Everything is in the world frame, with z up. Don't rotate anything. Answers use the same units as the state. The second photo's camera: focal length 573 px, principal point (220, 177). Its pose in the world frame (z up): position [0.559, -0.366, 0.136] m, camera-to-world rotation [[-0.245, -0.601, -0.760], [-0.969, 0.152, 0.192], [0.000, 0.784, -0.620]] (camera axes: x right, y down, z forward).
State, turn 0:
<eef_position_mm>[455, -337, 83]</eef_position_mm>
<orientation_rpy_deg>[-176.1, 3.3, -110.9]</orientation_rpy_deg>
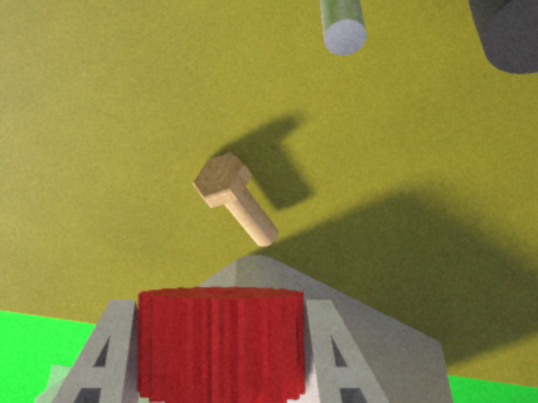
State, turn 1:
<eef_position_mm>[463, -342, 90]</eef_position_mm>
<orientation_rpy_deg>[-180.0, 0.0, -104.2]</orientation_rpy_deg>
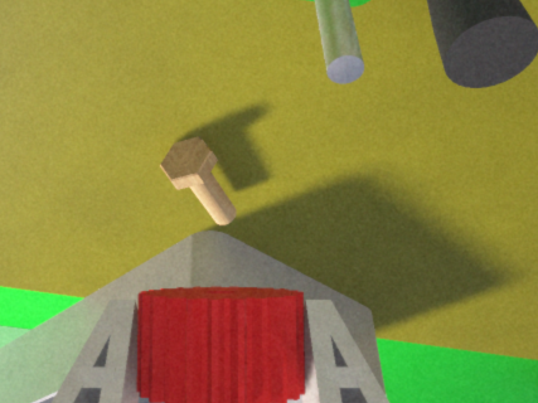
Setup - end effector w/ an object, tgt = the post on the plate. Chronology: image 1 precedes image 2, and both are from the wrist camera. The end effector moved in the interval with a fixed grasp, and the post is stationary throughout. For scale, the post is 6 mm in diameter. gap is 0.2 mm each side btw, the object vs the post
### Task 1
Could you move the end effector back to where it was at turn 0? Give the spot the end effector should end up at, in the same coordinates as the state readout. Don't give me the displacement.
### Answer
[455, -337, 83]

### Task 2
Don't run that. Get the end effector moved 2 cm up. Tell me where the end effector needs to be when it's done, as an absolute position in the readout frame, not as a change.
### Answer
[463, -342, 110]
